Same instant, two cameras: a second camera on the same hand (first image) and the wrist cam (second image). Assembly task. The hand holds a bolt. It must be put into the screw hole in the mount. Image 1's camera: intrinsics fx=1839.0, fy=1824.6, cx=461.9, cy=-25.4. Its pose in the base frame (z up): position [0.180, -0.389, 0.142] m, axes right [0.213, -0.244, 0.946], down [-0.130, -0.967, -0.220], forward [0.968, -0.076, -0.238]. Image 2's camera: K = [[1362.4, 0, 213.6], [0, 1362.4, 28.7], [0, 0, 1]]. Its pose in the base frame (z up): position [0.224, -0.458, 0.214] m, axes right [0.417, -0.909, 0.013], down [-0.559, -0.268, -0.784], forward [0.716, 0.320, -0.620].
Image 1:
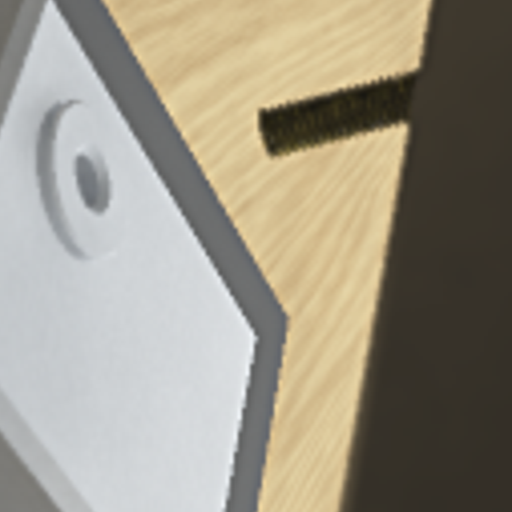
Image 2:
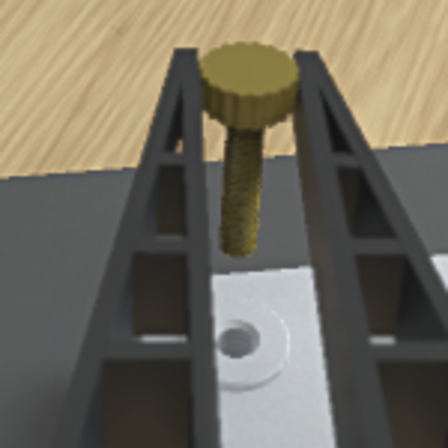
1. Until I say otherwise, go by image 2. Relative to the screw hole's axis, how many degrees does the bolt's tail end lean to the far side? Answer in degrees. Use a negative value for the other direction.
7
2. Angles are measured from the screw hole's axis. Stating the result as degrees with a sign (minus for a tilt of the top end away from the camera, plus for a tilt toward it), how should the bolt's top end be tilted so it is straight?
+7°
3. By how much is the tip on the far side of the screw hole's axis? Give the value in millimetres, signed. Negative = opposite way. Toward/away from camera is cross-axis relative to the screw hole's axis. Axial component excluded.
1.1
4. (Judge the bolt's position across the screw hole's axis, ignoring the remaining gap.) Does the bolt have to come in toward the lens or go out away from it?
in
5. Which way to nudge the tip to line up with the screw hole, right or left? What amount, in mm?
Right, 0.1 mm
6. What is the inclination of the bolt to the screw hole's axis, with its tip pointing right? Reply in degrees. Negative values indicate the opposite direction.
-1
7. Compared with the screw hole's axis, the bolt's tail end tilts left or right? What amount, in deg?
Right, 1 deg
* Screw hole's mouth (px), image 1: [93, 178]
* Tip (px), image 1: [265, 134]
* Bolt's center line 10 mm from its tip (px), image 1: [369, 107]
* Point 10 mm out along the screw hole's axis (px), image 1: [190, 157]
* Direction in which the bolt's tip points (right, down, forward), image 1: [-0.96, 0.26, 0.12]
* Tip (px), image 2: [237, 246]
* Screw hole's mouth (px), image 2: [235, 339]
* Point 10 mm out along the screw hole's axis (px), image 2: [236, 290]
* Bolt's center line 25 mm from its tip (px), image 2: [248, 87]
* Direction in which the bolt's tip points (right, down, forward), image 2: [-0.04, 0.86, 0.52]
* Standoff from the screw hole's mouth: 17.3 mm
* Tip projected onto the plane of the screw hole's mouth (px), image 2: [234, 332]
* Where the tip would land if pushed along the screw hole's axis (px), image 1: [96, 170]
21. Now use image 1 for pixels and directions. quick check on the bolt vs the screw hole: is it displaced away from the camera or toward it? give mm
away from the camera, 0.9 mm
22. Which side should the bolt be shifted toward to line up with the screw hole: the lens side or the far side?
the lens side
